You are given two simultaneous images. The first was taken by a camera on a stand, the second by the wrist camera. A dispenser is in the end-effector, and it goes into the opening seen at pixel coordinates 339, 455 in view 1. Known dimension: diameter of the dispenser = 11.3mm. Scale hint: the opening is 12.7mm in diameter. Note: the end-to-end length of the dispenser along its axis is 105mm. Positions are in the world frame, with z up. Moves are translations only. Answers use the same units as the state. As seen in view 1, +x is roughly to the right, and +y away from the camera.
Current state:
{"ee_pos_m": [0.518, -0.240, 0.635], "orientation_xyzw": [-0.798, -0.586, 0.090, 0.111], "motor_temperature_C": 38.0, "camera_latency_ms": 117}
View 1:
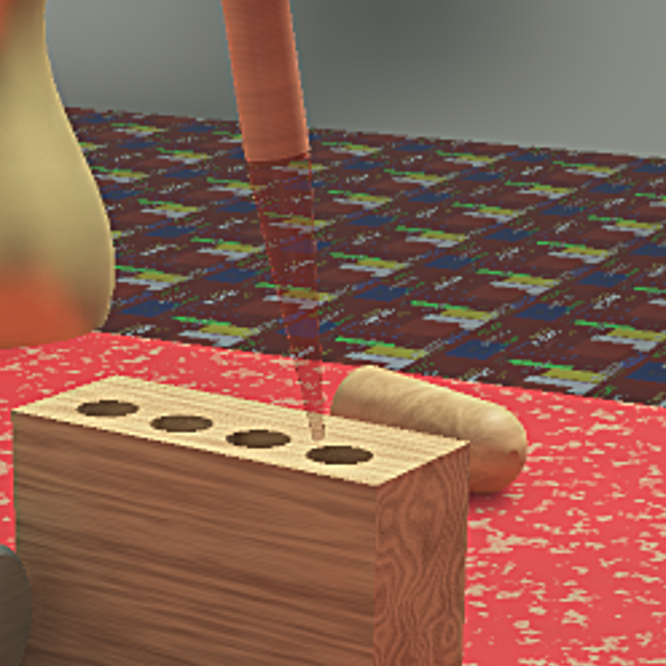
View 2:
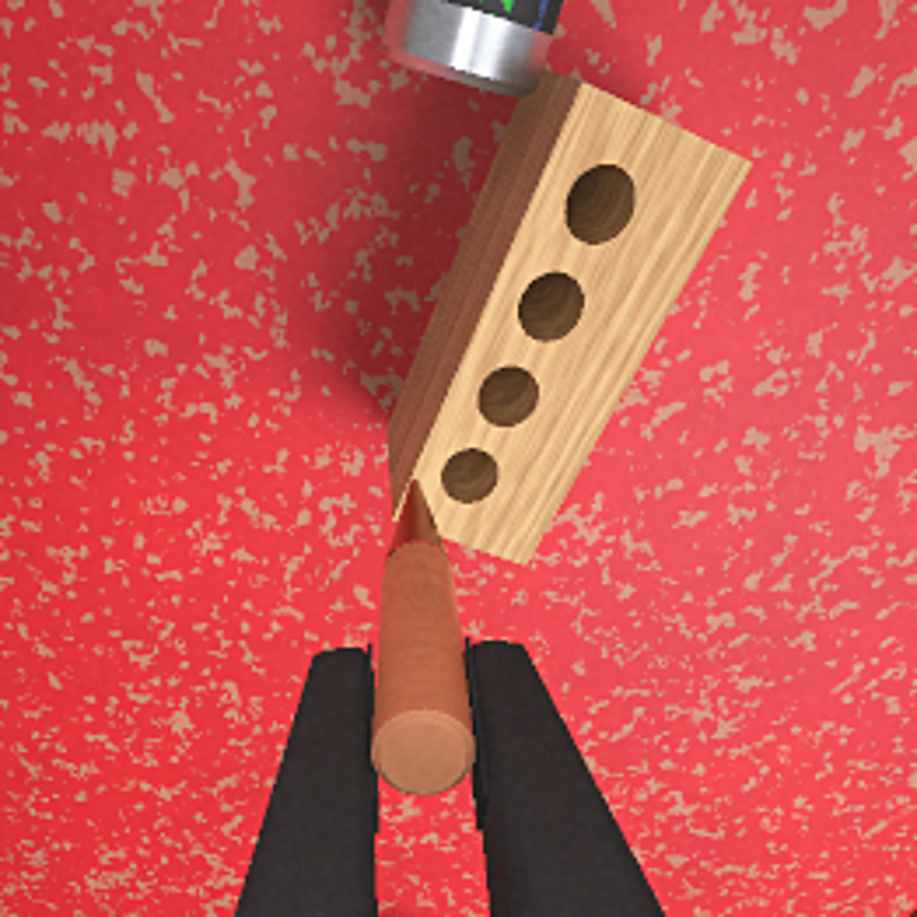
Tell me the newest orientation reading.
[-0.798, -0.586, 0.090, 0.111]
